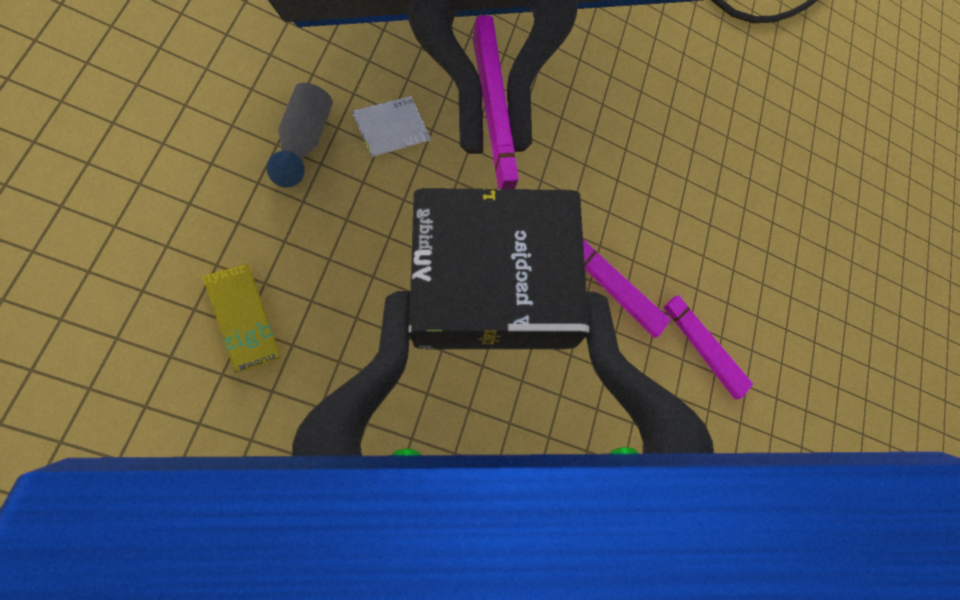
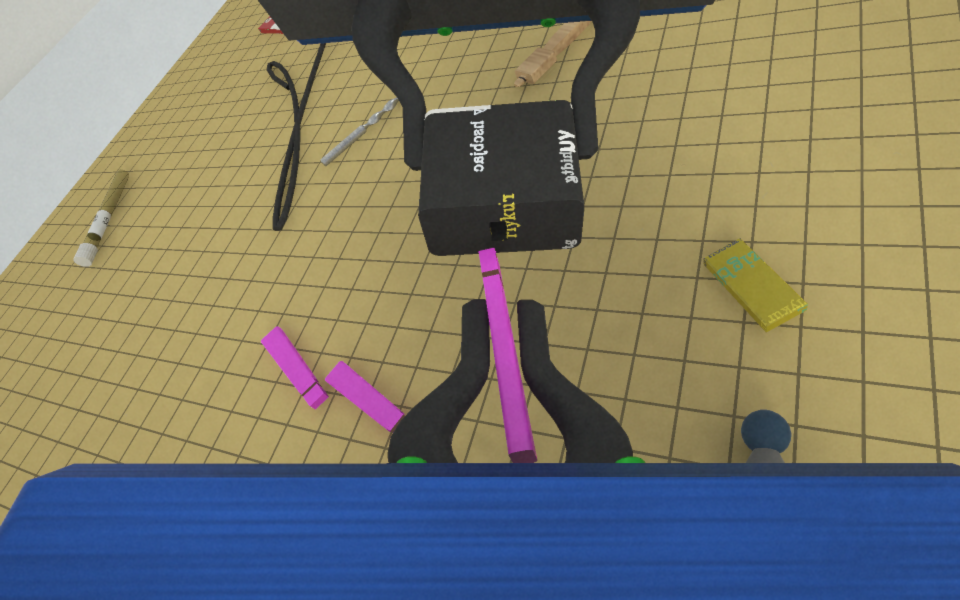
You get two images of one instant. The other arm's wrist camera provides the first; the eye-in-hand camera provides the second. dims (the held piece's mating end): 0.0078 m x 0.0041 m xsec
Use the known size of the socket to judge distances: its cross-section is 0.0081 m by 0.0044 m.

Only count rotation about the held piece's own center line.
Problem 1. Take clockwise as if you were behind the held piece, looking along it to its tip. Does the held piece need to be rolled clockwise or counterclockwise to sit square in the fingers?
Clockwise
